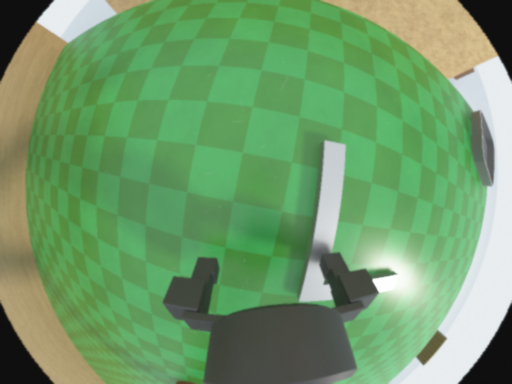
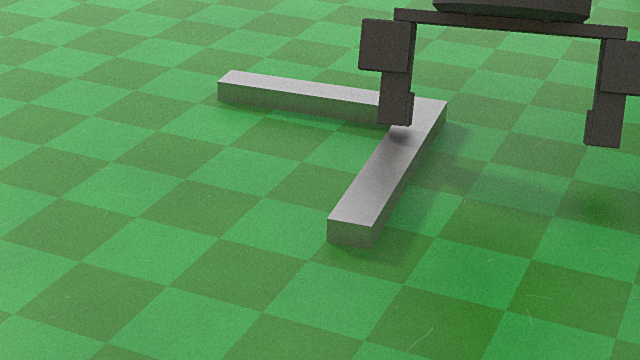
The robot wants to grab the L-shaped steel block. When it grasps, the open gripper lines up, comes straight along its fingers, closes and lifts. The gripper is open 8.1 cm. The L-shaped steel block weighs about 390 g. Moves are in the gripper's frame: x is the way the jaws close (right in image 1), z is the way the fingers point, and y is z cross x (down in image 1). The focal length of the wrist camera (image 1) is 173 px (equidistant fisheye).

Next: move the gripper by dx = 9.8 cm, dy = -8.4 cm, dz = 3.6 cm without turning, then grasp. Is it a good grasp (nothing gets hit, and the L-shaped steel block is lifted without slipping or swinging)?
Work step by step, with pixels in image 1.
Open fingertips: [340, 146] and [405, 153]
Their height above the table: 1.0 cm
Way in: a finger hits the L-shaped steel block at [340, 154].
Answer: No

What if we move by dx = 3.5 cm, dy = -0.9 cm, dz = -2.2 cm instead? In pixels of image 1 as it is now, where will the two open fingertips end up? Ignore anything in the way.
[265, 279] and [372, 264]

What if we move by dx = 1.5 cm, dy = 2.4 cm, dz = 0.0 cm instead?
[240, 282] and [330, 275]
